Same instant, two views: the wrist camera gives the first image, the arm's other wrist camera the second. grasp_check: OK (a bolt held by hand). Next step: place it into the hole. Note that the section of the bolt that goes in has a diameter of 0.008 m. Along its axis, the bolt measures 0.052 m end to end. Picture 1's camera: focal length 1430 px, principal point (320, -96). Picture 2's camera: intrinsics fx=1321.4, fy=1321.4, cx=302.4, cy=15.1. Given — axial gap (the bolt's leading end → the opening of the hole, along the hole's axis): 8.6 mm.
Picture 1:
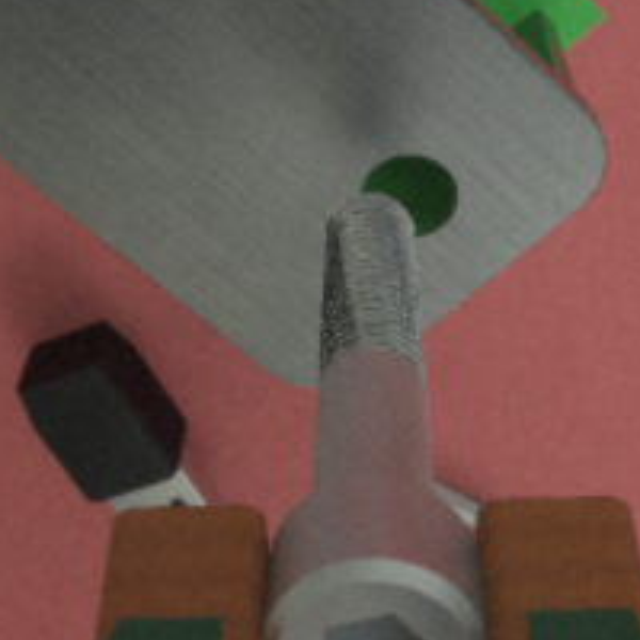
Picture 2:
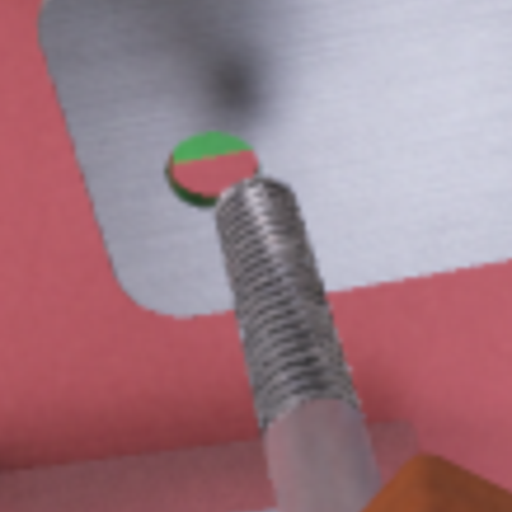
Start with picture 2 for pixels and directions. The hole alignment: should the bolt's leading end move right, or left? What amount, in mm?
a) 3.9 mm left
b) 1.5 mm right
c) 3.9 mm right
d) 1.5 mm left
a
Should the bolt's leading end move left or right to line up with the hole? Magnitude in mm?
3.9 mm left
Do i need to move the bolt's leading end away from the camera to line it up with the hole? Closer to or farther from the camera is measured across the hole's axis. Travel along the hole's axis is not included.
yes
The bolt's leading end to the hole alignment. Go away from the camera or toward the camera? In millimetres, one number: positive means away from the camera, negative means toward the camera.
2.0
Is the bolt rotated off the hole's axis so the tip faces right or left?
left
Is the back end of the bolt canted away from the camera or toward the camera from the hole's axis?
away
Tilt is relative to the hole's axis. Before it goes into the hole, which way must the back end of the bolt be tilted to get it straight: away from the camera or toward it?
The back end must be tilted 4° toward the camera.
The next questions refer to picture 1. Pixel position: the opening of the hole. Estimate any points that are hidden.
(409, 196)
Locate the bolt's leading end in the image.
(370, 232)
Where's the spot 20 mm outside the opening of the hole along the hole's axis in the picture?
(420, 335)
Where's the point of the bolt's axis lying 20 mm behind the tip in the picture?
(371, 352)
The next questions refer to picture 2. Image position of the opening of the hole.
(212, 171)
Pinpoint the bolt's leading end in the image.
(255, 207)
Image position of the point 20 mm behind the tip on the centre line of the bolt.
(298, 374)
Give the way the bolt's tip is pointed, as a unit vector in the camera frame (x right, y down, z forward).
[-0.20, -0.54, 0.82]
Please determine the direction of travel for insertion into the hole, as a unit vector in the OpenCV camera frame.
[-0.07, -0.49, 0.87]
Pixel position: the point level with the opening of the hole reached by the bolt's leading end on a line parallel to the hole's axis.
(252, 153)
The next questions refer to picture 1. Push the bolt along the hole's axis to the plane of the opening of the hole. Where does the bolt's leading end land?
(368, 178)
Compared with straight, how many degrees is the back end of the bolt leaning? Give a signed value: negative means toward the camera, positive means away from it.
-9°
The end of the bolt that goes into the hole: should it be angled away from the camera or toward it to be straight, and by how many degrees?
Toward the camera, 9°
